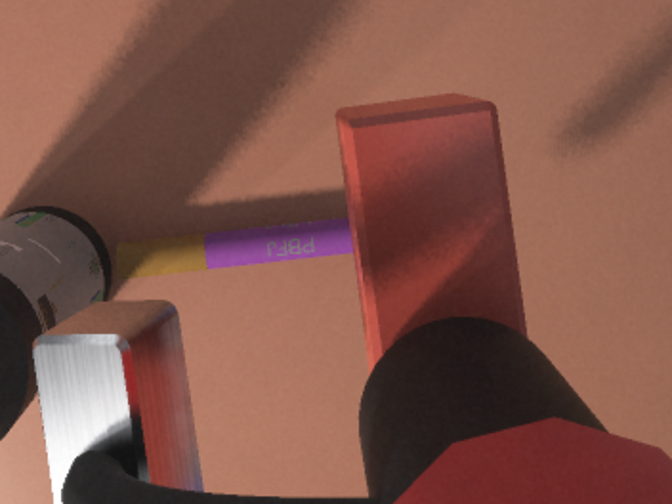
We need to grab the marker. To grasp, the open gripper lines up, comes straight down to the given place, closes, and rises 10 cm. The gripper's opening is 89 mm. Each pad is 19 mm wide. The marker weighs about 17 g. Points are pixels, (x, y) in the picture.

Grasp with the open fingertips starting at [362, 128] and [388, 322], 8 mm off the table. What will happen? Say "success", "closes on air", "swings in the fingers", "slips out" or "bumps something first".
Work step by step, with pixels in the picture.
Way in: clear.
The fingers overlap it by 8 mm from their tips.
Width at the pads: 15 mm
Once gripped, the pads press on it about 5° from head-on.
Weight: about 17 g
Center of mass: [271, 243], 48 mm horizontally from the middle of where it's gripped
The pads can hold that.
Answer: success
